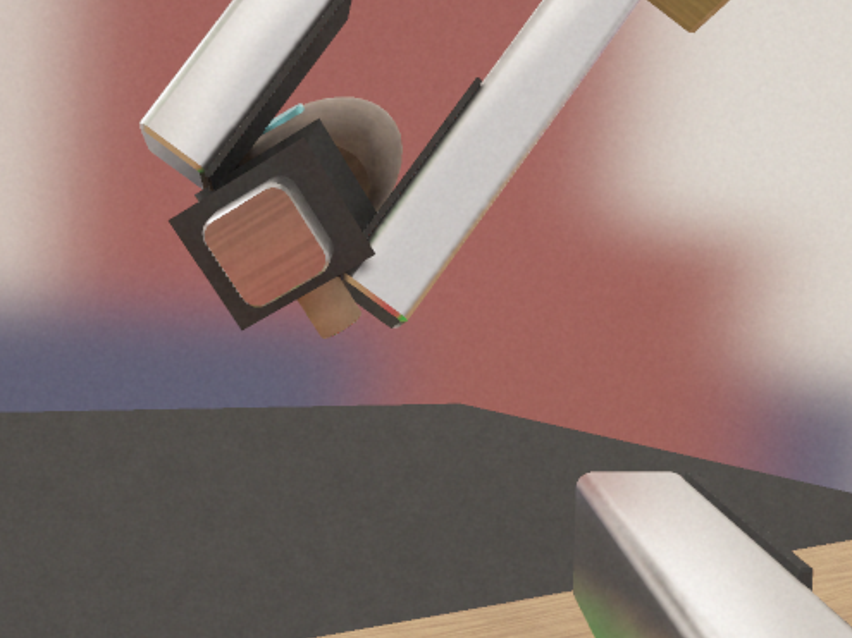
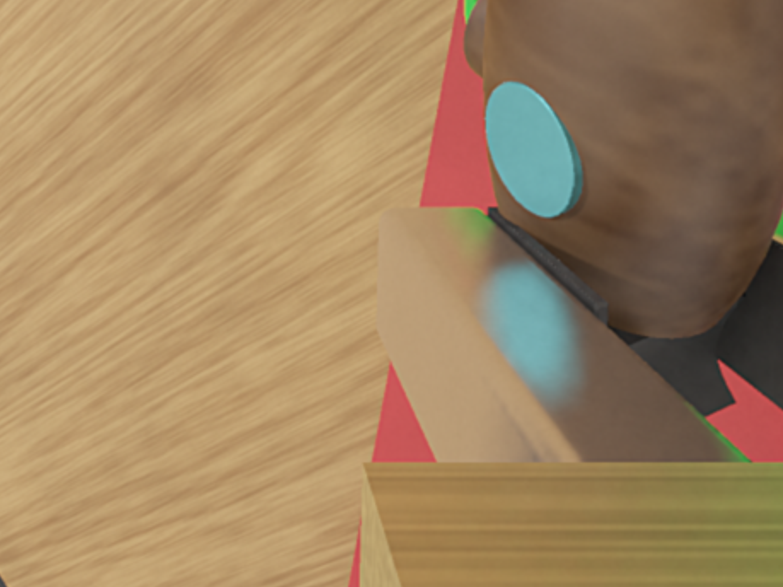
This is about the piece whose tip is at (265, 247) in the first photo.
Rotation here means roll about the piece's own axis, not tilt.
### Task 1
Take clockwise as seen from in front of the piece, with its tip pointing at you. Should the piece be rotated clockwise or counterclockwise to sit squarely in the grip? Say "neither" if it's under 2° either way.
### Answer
Counterclockwise

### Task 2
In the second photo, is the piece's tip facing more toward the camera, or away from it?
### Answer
Away
